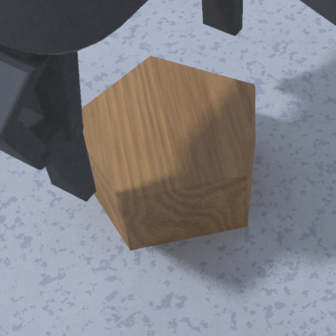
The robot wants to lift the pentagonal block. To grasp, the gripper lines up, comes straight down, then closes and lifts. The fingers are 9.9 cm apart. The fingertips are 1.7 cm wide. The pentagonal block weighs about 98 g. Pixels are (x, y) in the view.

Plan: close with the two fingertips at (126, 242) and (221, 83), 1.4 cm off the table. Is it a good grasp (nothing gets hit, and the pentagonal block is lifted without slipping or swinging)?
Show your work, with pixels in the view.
Way in: clear.
The fingers overlap it by 2.1 cm from their tips.
Width at the pads: 7.9 cm
Once gripped, the pads press on it head-on.
Weight: about 98 g
Center of mass: (171, 150), 0.6 cm horizontally from the middle of where it's gripped
The pads can hold that.
Answer: Yes
